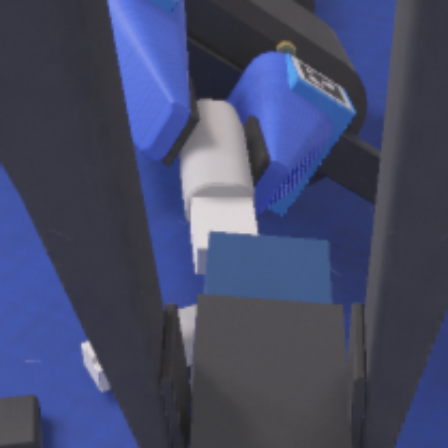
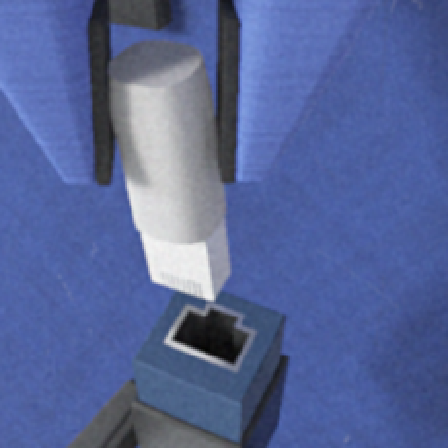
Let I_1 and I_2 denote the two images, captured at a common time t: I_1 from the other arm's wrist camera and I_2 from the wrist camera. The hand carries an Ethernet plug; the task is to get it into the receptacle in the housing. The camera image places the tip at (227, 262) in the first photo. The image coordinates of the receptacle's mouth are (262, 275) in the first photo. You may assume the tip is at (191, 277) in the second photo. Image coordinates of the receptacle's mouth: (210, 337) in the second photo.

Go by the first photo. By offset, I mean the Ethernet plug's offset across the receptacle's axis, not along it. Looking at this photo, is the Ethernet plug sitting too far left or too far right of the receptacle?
It's sitting too far left.
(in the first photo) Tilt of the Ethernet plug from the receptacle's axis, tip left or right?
Right
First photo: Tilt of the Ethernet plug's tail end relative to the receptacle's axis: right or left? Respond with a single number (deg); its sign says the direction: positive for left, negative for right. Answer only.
6
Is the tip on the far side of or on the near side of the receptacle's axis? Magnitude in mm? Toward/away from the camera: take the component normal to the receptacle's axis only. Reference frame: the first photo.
Far side, 4.6 mm
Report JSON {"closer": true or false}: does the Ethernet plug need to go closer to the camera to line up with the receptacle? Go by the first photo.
{"closer": true}
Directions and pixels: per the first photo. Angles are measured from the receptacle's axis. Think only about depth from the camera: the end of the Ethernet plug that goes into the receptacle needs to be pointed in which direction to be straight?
Away from the camera
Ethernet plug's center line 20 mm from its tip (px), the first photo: (218, 193)
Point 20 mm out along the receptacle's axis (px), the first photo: (262, 199)
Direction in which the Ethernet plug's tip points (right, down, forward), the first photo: [0.13, 0.77, -0.63]
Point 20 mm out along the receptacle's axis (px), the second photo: (209, 269)
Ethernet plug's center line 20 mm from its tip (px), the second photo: (177, 192)
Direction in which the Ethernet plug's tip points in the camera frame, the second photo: [0.15, 0.75, 0.65]
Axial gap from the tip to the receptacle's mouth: 7.8 mm
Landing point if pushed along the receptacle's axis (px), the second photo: (193, 303)
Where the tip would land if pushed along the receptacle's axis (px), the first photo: (227, 292)
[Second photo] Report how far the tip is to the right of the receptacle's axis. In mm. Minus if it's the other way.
-2.9
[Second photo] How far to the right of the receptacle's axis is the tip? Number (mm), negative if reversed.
-2.9
